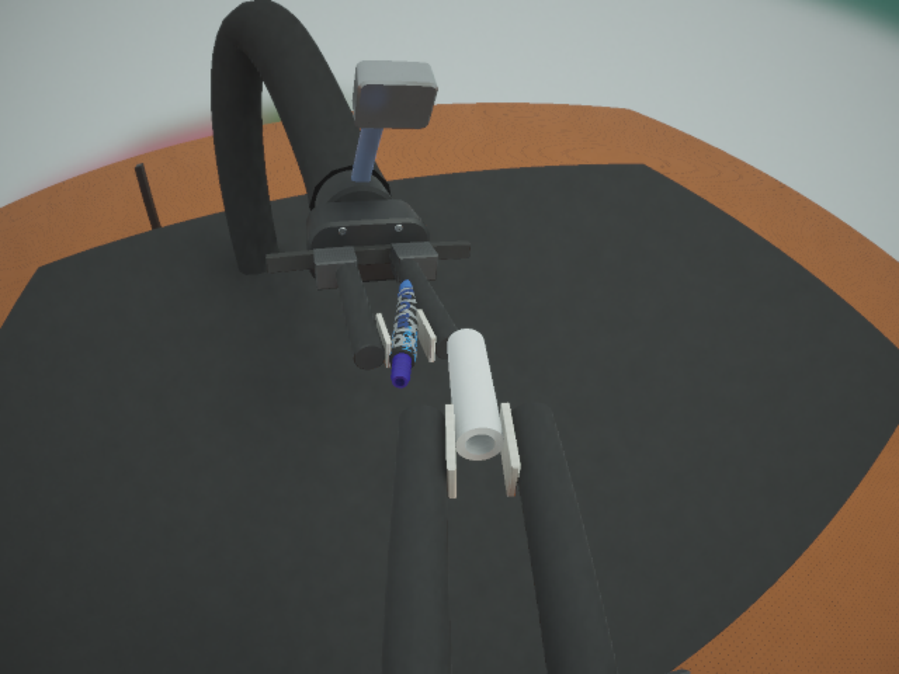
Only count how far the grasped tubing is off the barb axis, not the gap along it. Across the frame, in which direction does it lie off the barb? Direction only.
right
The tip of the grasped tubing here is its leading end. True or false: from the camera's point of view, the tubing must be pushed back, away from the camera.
True
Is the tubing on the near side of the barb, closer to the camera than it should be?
Yes
